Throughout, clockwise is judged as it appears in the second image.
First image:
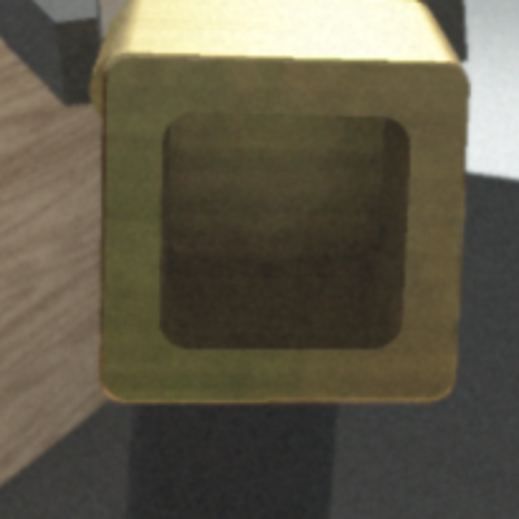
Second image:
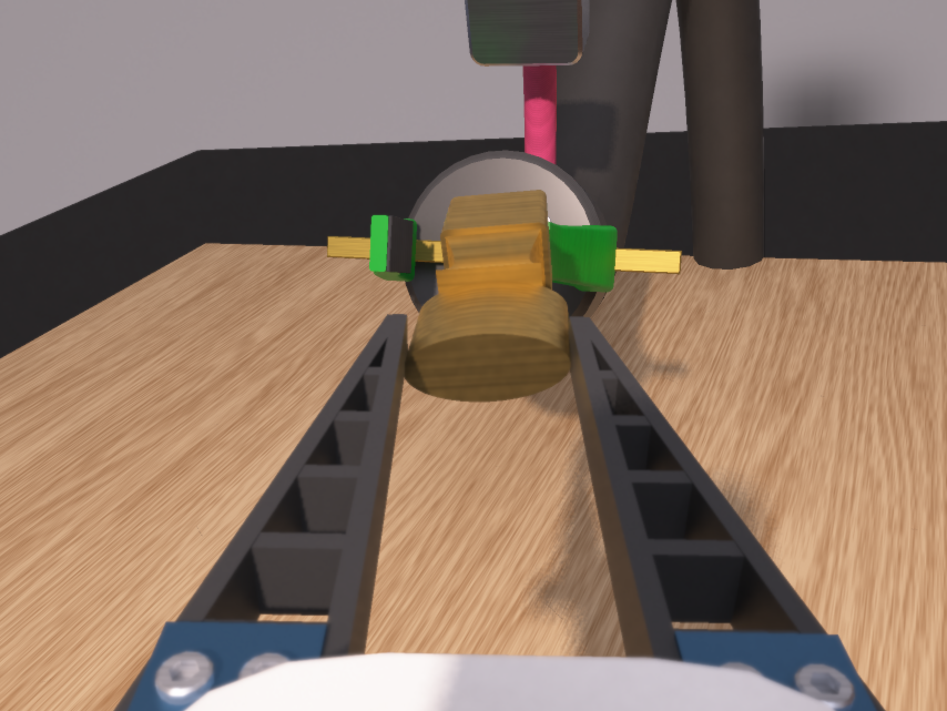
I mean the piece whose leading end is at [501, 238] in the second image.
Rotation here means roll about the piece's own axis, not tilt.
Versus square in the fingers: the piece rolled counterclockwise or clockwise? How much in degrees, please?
Counterclockwise, 7 deg

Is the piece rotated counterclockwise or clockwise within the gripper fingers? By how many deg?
Counterclockwise, 7 deg
